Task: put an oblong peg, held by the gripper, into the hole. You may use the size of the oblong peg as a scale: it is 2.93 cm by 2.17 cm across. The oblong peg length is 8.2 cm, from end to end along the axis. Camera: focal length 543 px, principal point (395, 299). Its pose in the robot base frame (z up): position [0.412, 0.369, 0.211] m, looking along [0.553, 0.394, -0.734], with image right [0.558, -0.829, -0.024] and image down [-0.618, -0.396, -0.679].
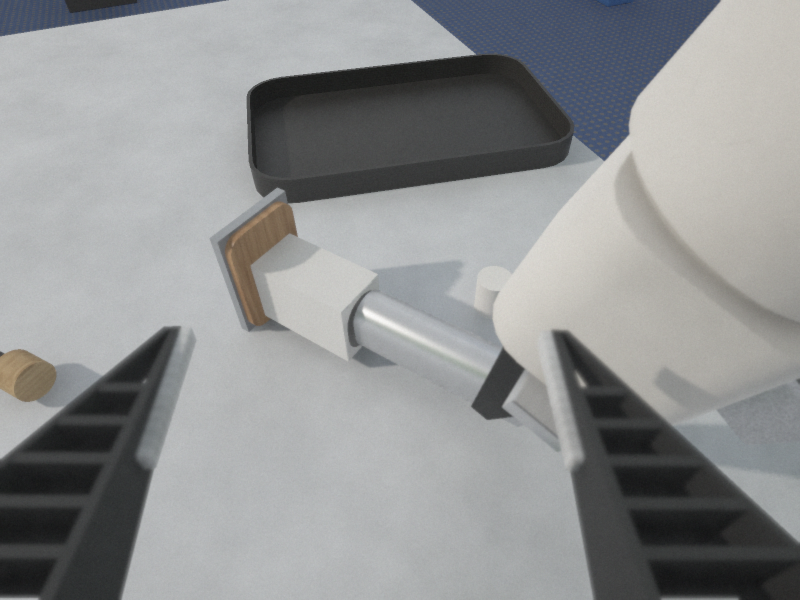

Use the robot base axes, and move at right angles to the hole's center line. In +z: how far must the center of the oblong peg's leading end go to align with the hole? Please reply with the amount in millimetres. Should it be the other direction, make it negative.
0
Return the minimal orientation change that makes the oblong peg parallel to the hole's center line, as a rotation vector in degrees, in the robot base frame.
[2, 0, 1]
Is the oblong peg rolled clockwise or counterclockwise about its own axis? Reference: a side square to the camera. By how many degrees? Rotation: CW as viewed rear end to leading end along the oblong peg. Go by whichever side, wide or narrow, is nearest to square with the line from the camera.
clockwise, 34.3 degrees
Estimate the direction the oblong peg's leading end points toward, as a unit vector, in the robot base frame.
[0.01, 1.00, -0.04]
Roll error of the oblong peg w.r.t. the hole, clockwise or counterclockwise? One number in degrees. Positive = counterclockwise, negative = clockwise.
-0.3
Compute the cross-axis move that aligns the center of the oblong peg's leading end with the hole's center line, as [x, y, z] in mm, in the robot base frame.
[-2.0, 0.0, -0.4]
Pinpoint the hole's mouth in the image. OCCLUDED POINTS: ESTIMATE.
(363, 319)
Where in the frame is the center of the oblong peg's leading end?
(367, 316)
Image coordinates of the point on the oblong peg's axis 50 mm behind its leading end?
(462, 363)
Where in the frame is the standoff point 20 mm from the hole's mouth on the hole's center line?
(400, 337)
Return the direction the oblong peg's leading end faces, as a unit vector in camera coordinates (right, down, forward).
[-0.82, -0.38, 0.43]
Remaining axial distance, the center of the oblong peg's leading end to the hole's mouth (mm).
1 mm
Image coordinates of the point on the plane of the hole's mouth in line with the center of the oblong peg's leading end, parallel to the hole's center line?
(365, 315)
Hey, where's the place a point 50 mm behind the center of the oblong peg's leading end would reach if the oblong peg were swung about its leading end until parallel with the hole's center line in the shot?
(463, 365)
